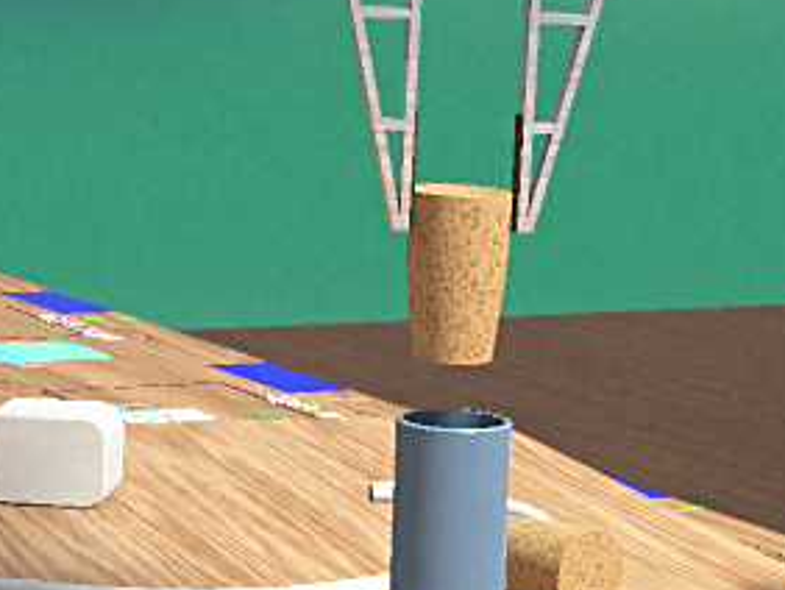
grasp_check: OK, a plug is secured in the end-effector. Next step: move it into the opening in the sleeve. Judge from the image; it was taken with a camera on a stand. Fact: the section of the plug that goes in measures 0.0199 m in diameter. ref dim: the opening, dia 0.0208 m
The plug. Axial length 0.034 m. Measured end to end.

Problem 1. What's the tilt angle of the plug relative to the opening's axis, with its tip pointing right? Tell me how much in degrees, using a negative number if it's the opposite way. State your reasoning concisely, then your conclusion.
Tip at (451, 357)
30 mm back along its center line: (459, 209)
If it were straight, that would be at (457, 209)
The difference has a component of 1.6 px right
At about 5.0 px/mm, that's 1.6 / 5.0 = 0.3 mm
Its back end leans asin(0.3 / 30) = 1° that way, so its tip points left
So: -1

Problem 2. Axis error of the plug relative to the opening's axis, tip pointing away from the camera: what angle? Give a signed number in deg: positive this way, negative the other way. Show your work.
If it were straight, the plug would be seen about 81° from end-on
It's seen about 80° from end-on
Its back end leans 81 - 80 = 1° toward the camera, so its tip points away from the camera
So: 1

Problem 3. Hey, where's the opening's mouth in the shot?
(453, 419)

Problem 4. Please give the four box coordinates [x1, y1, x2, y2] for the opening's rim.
[402, 410, 505, 428]

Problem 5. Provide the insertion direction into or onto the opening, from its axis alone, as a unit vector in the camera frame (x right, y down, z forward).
[-0.04, 0.99, 0.11]

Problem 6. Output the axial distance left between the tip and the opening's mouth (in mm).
11.9 mm

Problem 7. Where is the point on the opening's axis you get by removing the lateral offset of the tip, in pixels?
(456, 360)

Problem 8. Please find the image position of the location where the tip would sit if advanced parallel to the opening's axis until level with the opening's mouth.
(449, 415)
